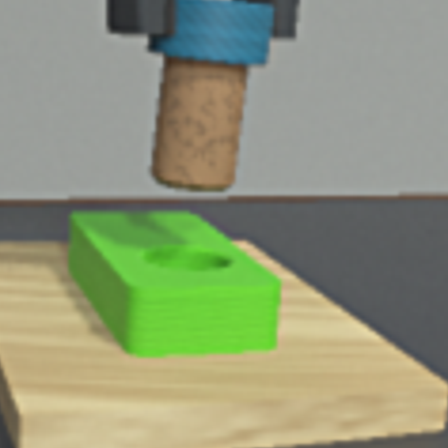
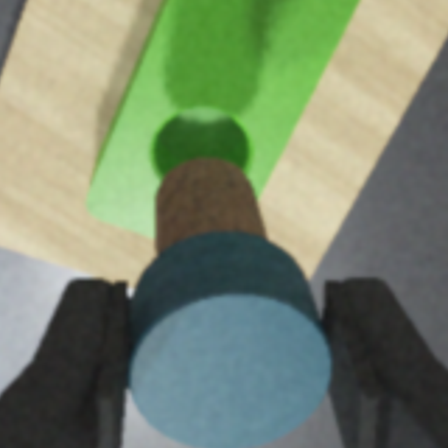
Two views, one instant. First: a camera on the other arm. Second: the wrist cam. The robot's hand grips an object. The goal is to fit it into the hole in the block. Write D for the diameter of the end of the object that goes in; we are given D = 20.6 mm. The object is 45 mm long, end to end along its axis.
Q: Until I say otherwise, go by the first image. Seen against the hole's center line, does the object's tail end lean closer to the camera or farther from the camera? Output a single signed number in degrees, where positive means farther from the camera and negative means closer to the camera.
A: 2
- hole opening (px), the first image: (186, 257)
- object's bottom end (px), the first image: (191, 186)
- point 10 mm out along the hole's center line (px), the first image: (189, 217)
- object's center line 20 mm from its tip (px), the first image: (200, 104)
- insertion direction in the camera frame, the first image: [-0.10, 0.98, 0.19]
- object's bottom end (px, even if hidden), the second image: (204, 197)
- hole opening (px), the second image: (201, 153)
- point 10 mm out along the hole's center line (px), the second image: (203, 177)
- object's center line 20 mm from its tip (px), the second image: (213, 261)
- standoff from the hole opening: 18.0 mm
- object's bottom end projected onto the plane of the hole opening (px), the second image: (201, 153)
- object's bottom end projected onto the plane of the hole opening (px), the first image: (186, 257)
